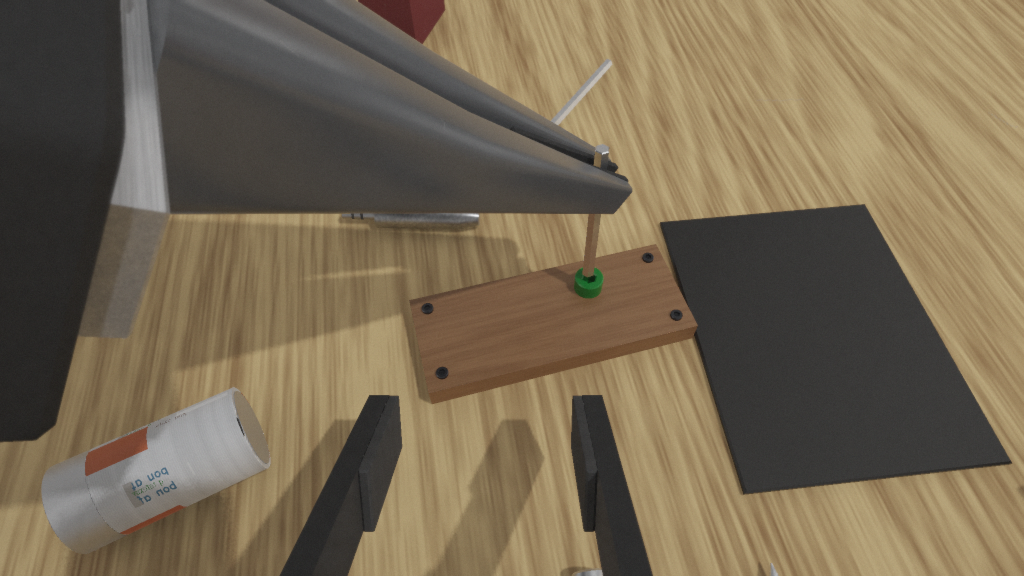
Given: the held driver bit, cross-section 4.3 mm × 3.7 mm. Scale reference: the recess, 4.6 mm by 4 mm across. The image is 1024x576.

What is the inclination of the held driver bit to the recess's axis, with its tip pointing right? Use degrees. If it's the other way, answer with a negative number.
1

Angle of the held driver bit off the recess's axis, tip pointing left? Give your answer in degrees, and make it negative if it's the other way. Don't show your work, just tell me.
-1

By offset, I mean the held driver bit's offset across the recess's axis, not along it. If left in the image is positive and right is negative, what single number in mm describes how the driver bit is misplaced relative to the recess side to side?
+0.7 mm

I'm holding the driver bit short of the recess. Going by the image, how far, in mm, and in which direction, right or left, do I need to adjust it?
0.7 mm, right

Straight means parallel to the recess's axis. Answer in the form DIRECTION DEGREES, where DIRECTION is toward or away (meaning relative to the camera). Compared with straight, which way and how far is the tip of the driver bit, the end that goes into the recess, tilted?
toward 2

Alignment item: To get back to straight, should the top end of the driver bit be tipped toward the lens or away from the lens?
The top end should be tipped 2° toward the lens.

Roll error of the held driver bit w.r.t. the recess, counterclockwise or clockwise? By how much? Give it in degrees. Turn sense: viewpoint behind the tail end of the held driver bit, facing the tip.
counterclockwise, 7 degrees
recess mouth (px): x=589, y=276
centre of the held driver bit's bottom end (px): x=587, y=272
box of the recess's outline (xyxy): [583, 271, 595, 282]
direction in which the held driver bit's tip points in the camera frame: [0.02, 0.60, 0.80]
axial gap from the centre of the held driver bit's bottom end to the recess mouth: 2.6 mm
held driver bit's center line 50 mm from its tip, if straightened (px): x=604, y=164
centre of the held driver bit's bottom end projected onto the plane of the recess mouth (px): x=587, y=277
